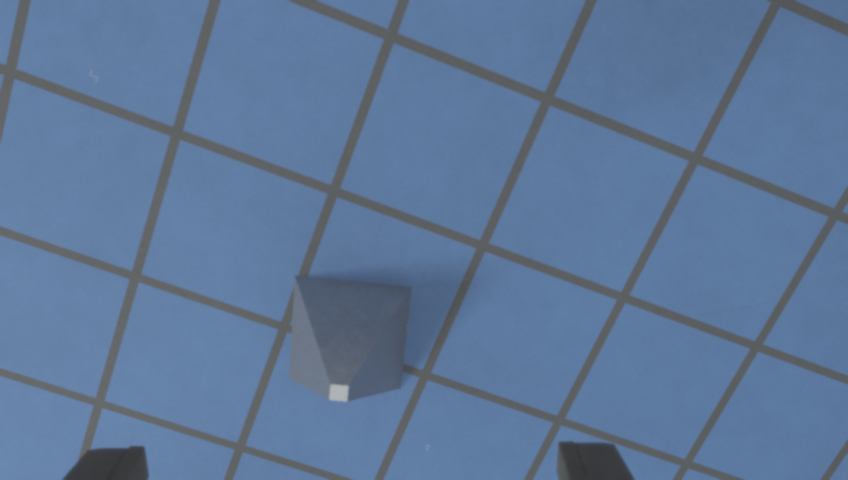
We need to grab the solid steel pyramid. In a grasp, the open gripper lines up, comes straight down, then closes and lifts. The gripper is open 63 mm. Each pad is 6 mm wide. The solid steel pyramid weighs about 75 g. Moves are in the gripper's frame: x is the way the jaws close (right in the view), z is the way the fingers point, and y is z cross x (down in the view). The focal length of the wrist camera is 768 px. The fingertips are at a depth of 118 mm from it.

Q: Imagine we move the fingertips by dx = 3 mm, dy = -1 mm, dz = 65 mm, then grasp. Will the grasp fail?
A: Yes.

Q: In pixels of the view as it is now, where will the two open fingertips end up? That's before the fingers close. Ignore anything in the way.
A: (252, 288) and (522, 285)

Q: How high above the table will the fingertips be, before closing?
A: 12 mm

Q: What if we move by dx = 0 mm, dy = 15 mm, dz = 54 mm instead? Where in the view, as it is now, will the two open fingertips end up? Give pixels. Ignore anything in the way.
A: (234, 372) and (511, 369)

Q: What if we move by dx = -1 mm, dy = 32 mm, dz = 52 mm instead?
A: (232, 442) and (504, 439)

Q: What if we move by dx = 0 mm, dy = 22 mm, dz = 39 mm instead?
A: (220, 436) and (519, 433)
